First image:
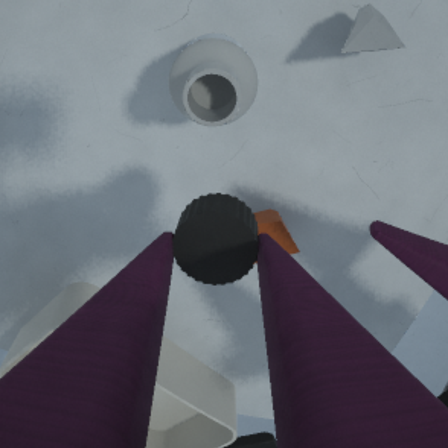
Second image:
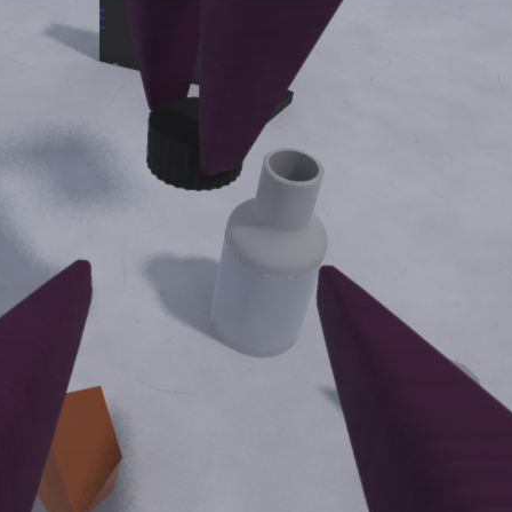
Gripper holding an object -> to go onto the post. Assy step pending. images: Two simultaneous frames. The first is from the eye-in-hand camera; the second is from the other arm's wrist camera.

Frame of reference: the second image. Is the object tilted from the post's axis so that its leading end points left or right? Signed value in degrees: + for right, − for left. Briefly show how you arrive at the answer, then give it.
Leading end at (194, 162)
10 mm back along its center line: (197, 130)
If it were straight, that would be at (198, 132)
The difference has a component of 1.2 px left
At about 3.79 px/mm, that's 1.2 / 3.79 = 0.3 mm
Its tail end leans asin(0.3 / 10) = 2° that way, so its leading end points right
Answer: 2
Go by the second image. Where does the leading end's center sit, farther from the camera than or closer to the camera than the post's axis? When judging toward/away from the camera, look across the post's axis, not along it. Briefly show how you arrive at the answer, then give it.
Leading end at (194, 162), post at (293, 165)
Gap along the axis ≈ 15.1 mm
Pushed straight on, it lands at (189, 204)
Its miss has a component of 57.9 px closer to the camera
Scale that way ≈ 2.06 px/mm
Offset = 57.9 / 2.06 = 28.1 mm
Answer: Closer
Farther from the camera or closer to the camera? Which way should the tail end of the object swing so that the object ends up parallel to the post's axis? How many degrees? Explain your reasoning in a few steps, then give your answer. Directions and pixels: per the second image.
Leading end at (194, 162)
10 mm back along its center line: (197, 130)
If it were straight, that would be at (198, 132)
The difference has a component of 1.5 px farther from the camera
At about 2.19 px/mm, that's 1.5 / 2.19 = 0.7 mm
Its tail end leans asin(0.7 / 10) = 4° that way, so its leading end points closer to the camera
Answer: Closer, 4°
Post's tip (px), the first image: (212, 98)
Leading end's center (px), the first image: (218, 229)
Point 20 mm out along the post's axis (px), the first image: (211, 112)
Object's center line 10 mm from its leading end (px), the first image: (215, 244)
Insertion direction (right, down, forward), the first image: [0.02, -0.33, 0.94]
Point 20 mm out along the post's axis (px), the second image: (306, 112)
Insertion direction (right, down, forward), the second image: [-0.10, 0.80, 0.59]
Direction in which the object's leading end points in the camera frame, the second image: [-0.08, 0.84, 0.54]
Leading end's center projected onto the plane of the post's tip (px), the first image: (218, 208)
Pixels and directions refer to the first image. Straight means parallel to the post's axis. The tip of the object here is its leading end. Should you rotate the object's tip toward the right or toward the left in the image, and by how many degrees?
Toward the left, 4°
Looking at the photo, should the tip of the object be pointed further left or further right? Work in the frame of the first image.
It should be pointed further left.
